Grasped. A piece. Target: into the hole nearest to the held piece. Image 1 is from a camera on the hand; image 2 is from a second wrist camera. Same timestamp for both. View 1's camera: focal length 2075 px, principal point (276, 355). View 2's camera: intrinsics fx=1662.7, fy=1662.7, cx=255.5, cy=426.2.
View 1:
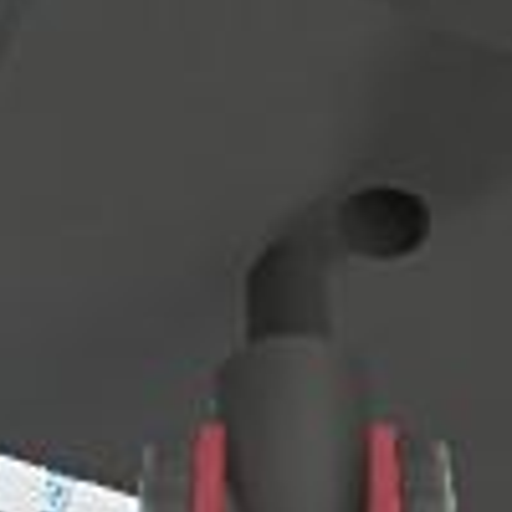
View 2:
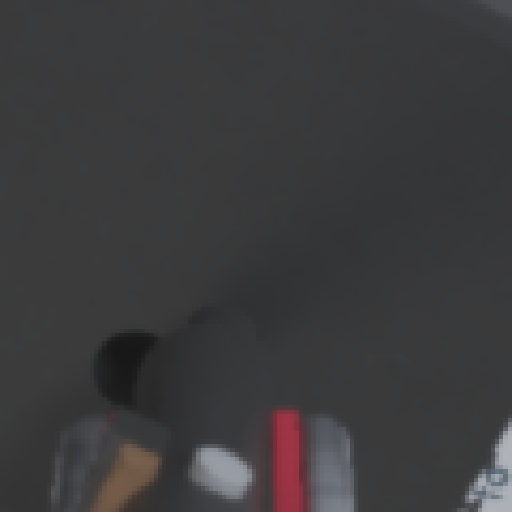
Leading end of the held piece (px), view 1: (284, 262)
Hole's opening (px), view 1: (382, 224)
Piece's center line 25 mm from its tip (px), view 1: (298, 495)
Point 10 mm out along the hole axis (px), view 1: (386, 311)
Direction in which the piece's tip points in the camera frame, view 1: [-0.04, -0.71, 0.70]
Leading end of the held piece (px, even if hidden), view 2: (221, 329)
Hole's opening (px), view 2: (135, 370)
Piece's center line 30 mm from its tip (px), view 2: (196, 477)
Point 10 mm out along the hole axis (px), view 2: (128, 415)
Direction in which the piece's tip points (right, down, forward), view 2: [0.04, -0.41, 0.91]
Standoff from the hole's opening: 0.2 mm
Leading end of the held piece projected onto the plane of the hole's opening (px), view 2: (221, 328)
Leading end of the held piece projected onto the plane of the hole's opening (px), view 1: (284, 260)
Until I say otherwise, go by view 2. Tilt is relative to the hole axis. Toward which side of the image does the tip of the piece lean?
Right
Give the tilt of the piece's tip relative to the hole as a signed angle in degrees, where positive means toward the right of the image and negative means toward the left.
+2.6°
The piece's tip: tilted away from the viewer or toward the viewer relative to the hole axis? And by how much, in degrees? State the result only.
Toward, 0.4°
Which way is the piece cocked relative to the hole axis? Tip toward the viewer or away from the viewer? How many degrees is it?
Toward, 0.4°
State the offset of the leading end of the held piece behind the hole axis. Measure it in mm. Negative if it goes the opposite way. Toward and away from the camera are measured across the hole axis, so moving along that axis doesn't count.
-4.9
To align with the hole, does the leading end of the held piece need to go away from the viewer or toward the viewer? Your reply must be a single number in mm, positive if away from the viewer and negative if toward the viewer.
4.9
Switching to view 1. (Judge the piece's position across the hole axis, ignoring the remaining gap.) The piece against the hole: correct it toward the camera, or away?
toward the camera
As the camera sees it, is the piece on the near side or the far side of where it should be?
the far side
